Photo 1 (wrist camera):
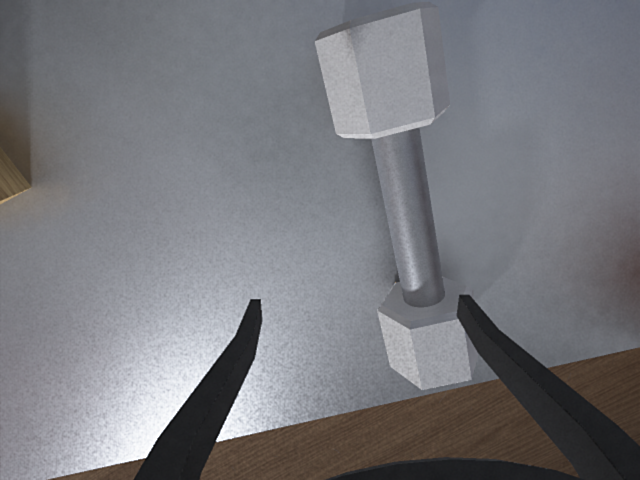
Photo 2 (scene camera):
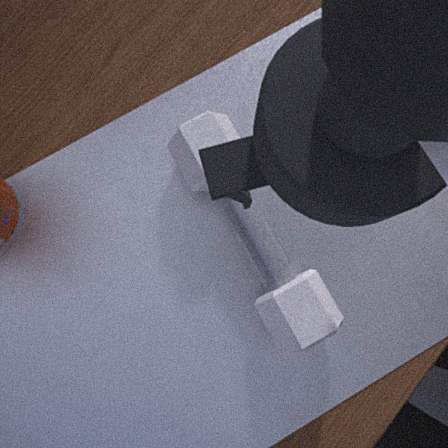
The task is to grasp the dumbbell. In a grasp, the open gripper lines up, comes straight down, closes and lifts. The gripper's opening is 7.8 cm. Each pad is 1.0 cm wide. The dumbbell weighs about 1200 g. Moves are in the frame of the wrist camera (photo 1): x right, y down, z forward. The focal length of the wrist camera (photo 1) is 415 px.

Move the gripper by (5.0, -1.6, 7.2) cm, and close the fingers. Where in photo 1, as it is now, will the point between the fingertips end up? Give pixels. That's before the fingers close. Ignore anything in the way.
(435, 259)

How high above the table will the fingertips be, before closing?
2.2 cm

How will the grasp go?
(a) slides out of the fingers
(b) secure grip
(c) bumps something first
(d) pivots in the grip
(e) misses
d
